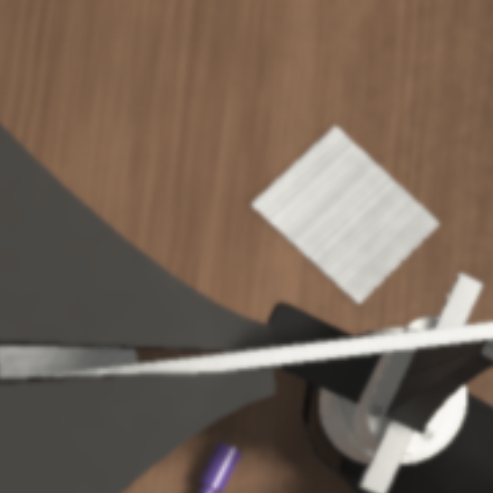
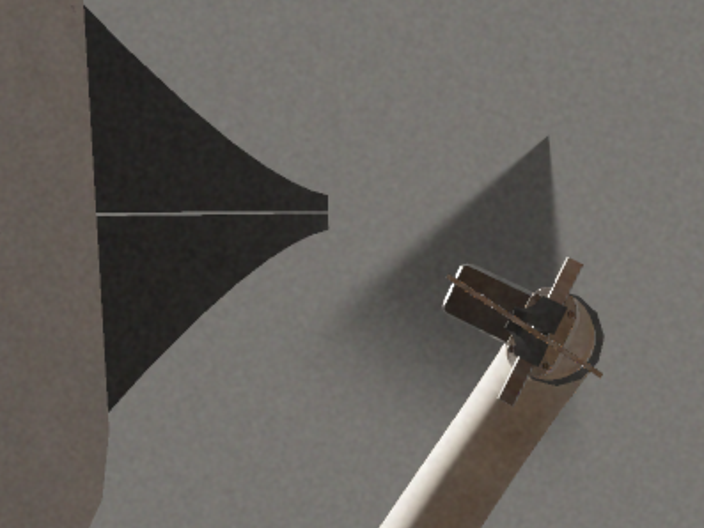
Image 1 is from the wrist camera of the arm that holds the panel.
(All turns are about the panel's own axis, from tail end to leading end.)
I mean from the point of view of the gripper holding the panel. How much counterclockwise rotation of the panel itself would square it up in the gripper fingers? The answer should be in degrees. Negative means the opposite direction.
-7
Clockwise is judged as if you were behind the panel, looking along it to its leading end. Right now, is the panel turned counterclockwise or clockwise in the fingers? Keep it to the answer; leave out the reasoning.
Counterclockwise
